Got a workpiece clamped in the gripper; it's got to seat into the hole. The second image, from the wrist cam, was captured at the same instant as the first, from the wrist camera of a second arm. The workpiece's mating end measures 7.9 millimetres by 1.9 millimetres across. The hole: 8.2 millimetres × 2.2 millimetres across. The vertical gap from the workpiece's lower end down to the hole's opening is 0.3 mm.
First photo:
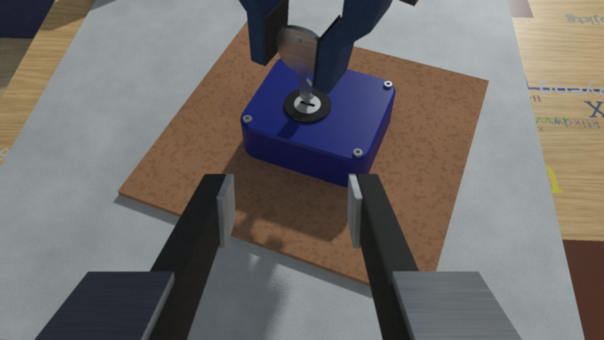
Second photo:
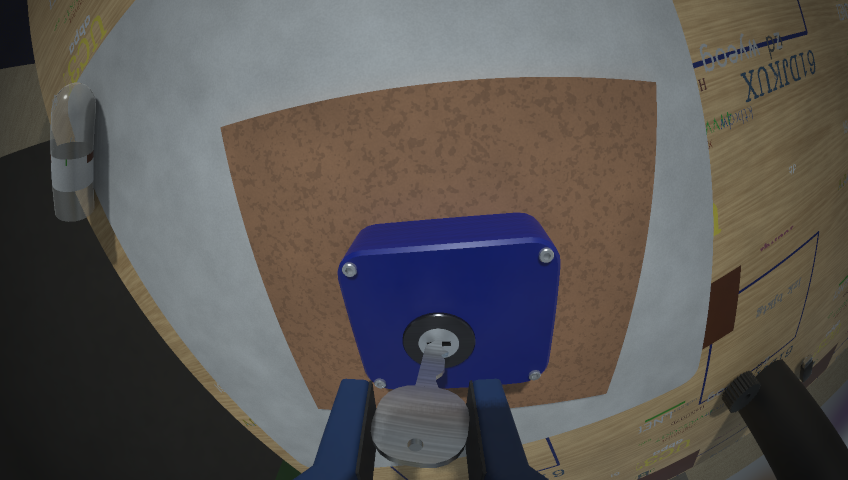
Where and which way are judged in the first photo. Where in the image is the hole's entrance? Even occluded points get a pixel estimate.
[307, 103]
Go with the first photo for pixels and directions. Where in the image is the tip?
[307, 102]
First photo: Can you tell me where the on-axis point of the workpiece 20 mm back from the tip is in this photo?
[304, 72]
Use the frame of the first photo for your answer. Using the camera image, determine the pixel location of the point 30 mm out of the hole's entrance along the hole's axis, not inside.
[307, 59]
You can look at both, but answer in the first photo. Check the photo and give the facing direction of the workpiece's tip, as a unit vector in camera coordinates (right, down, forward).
[0.10, 0.63, 0.77]
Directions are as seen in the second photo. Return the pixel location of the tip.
[438, 342]
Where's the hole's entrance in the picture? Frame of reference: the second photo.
[438, 344]
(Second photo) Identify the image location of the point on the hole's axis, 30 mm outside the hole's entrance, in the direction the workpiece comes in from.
[435, 414]
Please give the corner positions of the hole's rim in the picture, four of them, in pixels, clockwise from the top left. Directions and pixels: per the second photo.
[426, 342], [450, 341], [451, 345], [427, 346]
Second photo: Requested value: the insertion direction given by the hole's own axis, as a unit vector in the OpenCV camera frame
[0.07, -0.40, 0.91]
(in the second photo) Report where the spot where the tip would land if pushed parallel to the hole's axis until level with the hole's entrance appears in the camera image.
[438, 342]
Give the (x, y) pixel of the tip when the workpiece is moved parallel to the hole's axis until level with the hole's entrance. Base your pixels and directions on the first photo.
[307, 102]
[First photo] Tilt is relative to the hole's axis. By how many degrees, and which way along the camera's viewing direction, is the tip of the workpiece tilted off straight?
2° toward the camera
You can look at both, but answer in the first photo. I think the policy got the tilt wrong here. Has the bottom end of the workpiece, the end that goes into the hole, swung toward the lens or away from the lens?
toward
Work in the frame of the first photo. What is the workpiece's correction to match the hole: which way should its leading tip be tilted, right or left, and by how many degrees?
Left, 6 degrees
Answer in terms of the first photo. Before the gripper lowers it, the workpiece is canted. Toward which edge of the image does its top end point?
Left
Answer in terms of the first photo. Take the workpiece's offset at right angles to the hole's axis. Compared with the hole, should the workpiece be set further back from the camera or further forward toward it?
Further forward
